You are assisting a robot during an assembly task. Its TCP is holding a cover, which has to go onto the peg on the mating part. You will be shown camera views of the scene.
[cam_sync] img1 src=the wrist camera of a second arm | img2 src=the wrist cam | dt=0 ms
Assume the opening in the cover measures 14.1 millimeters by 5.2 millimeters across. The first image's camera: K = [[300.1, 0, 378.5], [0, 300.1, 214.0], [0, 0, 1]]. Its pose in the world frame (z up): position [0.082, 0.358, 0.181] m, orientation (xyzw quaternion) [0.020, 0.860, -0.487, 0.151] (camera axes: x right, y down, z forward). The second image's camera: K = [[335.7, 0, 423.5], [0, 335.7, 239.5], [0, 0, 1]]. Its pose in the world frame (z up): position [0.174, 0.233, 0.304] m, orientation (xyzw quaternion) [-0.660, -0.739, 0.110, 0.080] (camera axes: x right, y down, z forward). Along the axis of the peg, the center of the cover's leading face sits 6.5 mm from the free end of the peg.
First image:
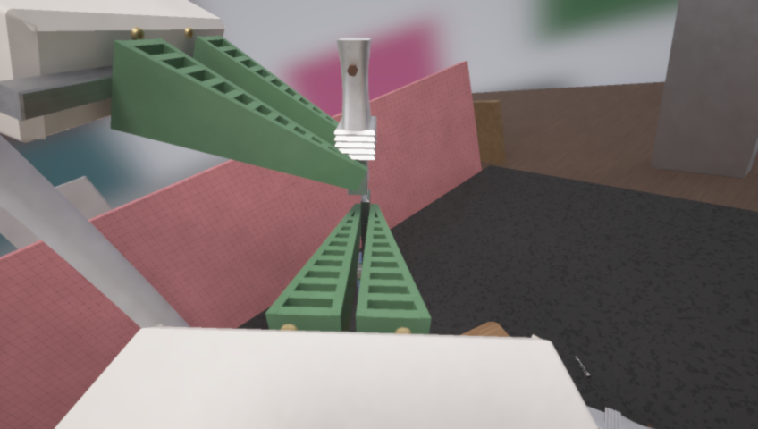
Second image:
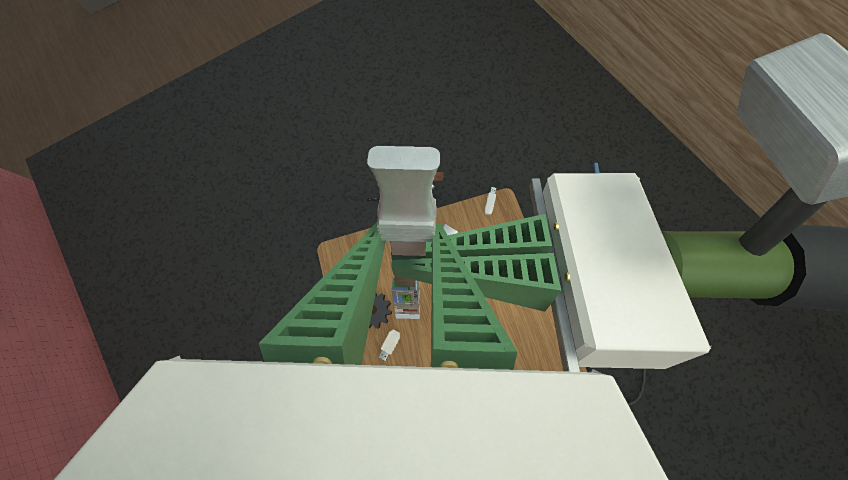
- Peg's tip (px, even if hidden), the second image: [402, 248]
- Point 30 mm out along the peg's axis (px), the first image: [365, 142]
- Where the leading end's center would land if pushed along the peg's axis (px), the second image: [409, 253]
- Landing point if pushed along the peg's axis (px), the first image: [359, 197]
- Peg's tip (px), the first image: [365, 194]
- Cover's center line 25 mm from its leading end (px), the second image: [407, 222]
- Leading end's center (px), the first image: [358, 186]
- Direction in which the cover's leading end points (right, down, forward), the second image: [-0.01, 0.54, 0.84]
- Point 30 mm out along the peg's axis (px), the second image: [399, 218]
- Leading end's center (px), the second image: [409, 247]

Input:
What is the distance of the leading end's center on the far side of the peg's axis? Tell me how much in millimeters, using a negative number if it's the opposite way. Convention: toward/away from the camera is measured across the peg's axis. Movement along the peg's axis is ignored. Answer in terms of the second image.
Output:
-3.9

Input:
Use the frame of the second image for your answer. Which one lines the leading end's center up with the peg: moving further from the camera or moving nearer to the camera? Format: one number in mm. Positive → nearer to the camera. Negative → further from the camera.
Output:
-3.9

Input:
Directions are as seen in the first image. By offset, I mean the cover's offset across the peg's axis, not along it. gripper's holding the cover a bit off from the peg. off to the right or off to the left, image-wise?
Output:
to the left
